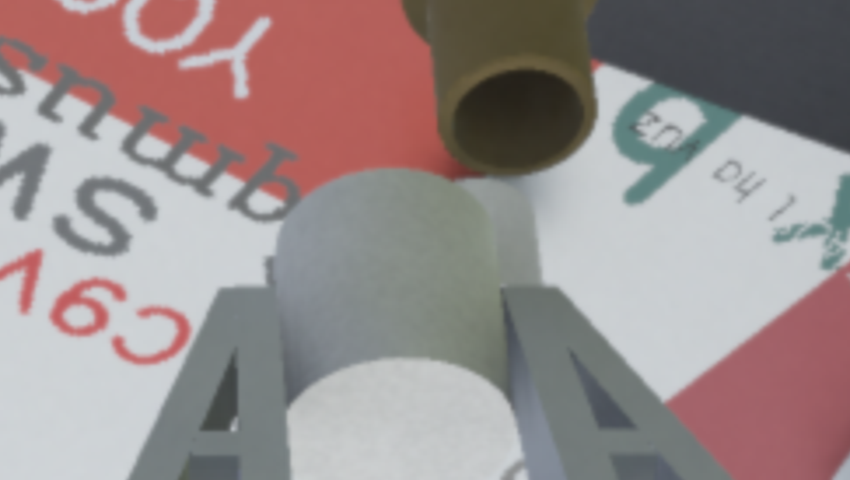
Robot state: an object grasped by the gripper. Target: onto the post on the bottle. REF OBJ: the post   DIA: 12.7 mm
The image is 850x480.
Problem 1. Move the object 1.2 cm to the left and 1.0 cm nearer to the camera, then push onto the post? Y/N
No. That move goes the wrong way. Shift the object 1.2 cm to the right and 1.0 cm nearer to the camera. Then push it straight on.
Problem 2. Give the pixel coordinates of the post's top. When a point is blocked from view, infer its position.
(517, 120)
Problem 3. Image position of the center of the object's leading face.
(384, 247)
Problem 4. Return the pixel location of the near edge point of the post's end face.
(514, 57)
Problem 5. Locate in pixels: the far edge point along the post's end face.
(520, 178)
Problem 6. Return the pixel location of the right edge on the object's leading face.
(494, 234)
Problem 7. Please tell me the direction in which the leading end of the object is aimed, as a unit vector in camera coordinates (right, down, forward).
[0.01, -0.81, 0.59]
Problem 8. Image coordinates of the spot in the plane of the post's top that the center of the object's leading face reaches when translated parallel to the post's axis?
(383, 230)
